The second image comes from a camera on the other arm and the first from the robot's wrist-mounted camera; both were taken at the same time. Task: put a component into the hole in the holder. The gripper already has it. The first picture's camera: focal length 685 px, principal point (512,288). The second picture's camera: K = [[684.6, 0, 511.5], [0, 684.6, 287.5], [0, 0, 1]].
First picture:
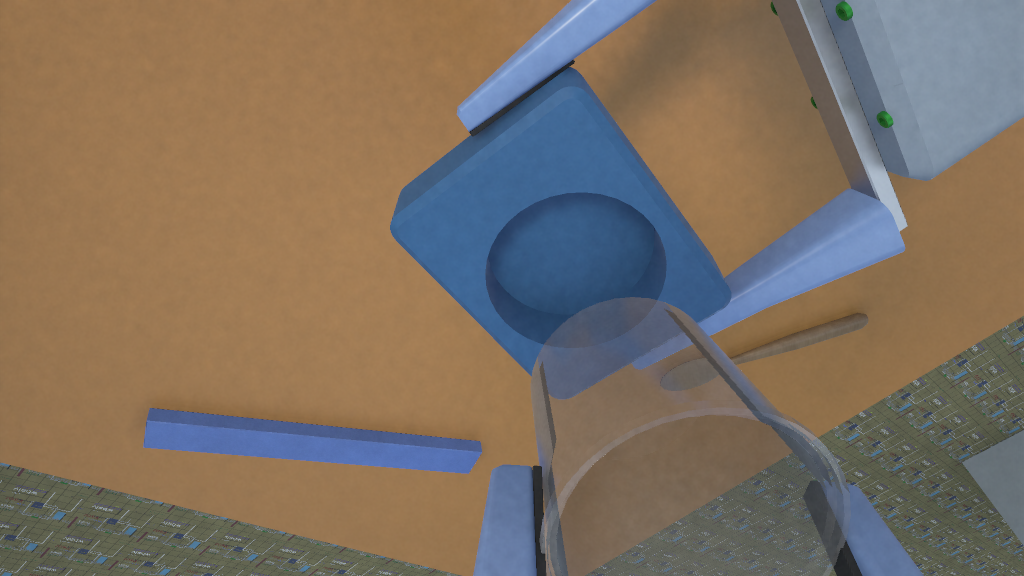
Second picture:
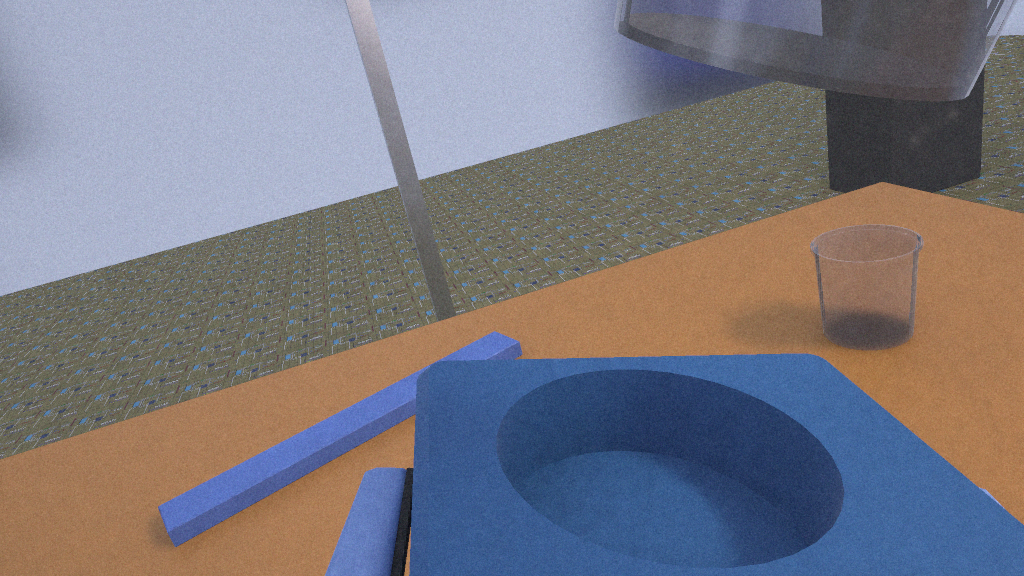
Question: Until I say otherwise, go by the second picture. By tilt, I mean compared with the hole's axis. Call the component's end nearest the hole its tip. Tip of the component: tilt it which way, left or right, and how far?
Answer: 8° to the right

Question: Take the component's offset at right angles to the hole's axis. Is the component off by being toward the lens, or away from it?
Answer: Toward the lens, 6.3 mm.

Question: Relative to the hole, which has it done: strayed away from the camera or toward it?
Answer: toward

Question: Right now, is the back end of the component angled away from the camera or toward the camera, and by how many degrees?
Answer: Toward the camera, 6 degrees

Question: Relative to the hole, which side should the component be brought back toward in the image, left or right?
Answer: Left
